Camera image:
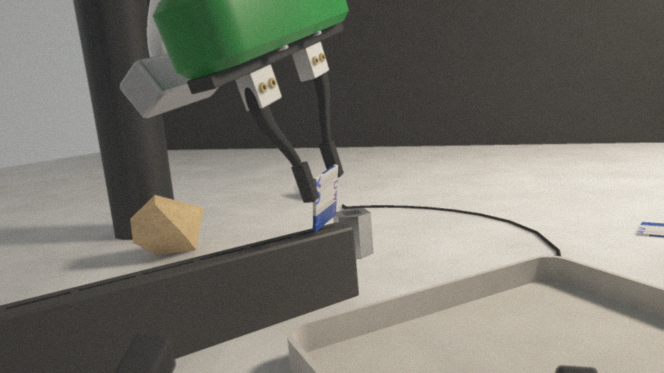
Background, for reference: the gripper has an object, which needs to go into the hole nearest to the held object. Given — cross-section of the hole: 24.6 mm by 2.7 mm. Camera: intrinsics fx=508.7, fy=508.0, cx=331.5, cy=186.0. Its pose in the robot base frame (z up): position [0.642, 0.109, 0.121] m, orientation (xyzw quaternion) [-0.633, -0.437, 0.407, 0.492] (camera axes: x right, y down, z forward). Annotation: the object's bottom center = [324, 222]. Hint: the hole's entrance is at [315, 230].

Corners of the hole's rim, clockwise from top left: [295, 235], [332, 225], [334, 226], [298, 235]
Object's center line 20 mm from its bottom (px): [325, 191]
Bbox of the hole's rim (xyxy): [295, 225, 334, 235]
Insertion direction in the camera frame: [0.09, 0.98, 0.18]
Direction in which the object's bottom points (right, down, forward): [-0.03, 0.91, 0.41]
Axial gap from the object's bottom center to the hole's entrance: 4 mm
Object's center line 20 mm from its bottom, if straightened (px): [321, 188]
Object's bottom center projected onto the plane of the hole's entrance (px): [325, 230]
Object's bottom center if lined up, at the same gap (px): [314, 223]

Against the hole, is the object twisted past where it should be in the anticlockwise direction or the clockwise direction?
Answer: anticlockwise

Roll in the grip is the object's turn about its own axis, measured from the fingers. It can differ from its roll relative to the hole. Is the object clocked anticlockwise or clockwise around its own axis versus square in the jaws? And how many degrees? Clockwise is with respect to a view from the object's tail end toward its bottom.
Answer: Clockwise, 3 degrees

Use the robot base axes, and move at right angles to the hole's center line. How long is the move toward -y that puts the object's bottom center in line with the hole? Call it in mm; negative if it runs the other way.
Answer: 5

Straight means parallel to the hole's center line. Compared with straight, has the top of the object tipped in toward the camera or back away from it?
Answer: It has tipped 14 degrees in toward the camera.

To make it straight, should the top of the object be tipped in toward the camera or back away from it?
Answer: It should be tipped 14 degrees back away from the camera.

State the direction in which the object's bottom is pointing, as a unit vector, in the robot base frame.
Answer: [-0.25, -0.04, -0.97]

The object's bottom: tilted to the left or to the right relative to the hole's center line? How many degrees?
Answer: Left, 6 degrees

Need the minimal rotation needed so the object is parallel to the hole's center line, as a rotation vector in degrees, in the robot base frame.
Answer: [2, -15, 0]

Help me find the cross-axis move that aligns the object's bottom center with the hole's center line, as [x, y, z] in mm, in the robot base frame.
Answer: [-2.1, -5.3, 0.0]
